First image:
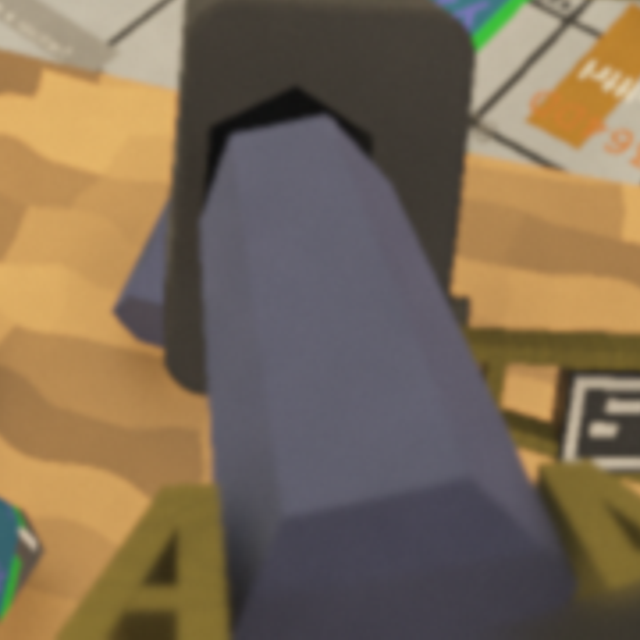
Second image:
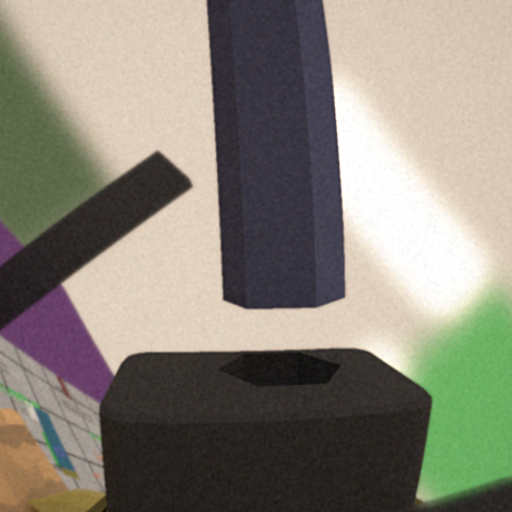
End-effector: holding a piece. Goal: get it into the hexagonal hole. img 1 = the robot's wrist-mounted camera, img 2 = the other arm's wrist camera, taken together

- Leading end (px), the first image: [295, 203]
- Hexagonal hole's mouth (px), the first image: [287, 177]
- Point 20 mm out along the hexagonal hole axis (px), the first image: [300, 220]
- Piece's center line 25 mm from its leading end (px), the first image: [313, 277]
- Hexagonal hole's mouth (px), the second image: [281, 367]
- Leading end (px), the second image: [283, 299]
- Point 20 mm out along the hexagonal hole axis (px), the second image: [283, 263]
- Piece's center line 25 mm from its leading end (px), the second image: [278, 165]
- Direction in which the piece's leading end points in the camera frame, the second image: [0.05, 1.00, 0.08]
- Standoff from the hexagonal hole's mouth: 1.33 cm
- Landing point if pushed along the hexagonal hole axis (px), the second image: [281, 367]
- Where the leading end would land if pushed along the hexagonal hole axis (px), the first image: [287, 176]
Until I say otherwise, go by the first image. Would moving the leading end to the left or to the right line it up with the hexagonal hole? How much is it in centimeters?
0.01 cm right
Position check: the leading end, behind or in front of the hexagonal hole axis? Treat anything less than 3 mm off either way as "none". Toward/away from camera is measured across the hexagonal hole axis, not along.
none
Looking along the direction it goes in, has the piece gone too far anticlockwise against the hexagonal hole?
No
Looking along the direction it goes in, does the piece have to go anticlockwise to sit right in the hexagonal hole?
Yes
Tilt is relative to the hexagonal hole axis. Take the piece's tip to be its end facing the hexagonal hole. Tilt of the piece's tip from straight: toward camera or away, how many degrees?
Toward, 2°
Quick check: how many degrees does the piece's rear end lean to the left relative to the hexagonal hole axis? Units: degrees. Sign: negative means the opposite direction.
+1
